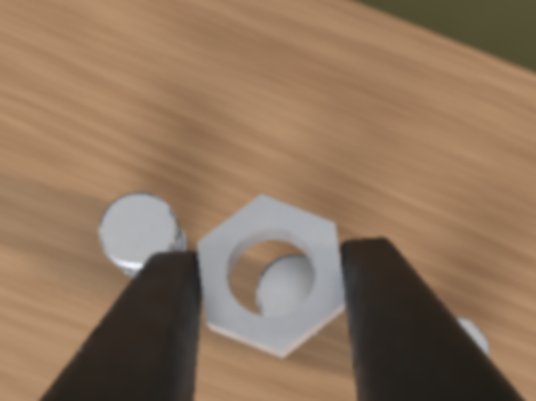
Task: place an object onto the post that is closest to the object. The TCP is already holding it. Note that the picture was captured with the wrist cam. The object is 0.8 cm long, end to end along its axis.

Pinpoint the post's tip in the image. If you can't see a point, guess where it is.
[295, 291]
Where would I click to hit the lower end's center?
[273, 281]
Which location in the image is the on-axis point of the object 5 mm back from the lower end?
[272, 276]
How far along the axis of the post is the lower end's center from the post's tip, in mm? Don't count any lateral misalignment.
Can't tell exactly from nearly end-on: roughly 3 to 23 mm. A side view would settle it.
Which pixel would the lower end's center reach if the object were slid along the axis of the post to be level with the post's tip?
[274, 290]
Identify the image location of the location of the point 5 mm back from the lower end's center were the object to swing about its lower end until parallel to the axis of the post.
[272, 276]
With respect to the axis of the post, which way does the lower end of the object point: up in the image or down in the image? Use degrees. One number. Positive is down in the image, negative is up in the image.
1
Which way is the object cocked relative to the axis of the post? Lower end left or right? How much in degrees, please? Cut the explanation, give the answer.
0°
